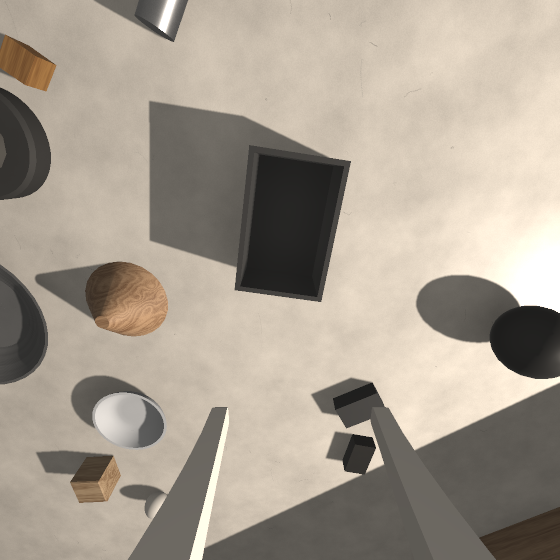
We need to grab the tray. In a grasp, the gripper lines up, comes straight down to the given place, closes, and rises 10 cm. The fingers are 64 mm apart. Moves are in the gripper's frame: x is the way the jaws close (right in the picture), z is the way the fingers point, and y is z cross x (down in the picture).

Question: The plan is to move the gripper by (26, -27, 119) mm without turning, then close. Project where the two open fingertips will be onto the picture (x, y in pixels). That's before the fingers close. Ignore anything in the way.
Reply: (284, 271) and (366, 270)

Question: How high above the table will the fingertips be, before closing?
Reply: 57 mm

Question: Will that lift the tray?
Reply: No

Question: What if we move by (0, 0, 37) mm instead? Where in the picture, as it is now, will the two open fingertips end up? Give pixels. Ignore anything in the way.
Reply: (239, 363) and (353, 363)

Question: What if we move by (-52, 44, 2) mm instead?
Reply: (132, 477) and (258, 478)

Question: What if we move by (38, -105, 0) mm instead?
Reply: (322, 165) and (518, 163)

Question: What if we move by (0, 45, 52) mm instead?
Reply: (246, 407) and (343, 407)
